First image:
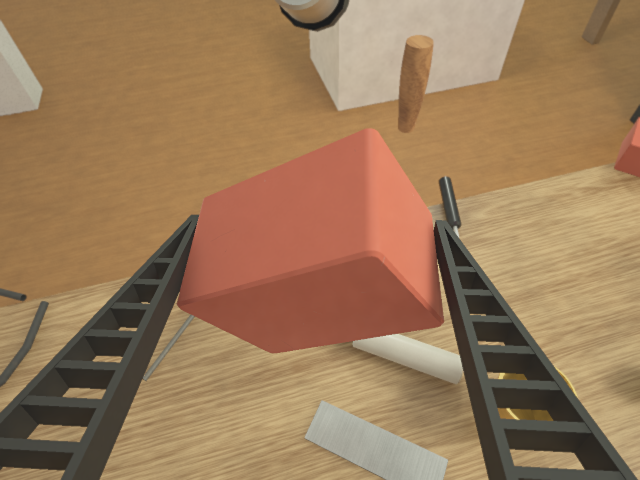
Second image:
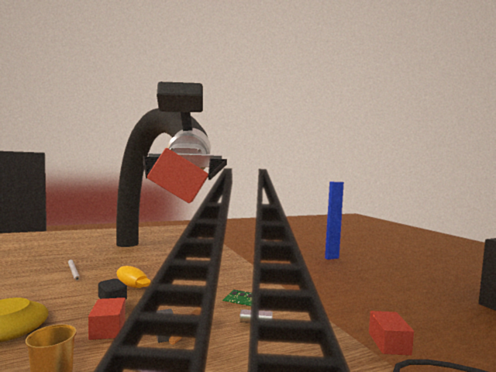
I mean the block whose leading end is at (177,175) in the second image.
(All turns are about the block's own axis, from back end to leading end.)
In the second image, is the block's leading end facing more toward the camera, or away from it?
Toward
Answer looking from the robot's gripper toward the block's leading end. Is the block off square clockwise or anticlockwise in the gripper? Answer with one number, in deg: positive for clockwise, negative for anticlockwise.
-31
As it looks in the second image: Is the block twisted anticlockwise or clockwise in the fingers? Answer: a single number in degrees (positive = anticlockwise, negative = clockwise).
-31
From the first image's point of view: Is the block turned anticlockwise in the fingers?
Yes
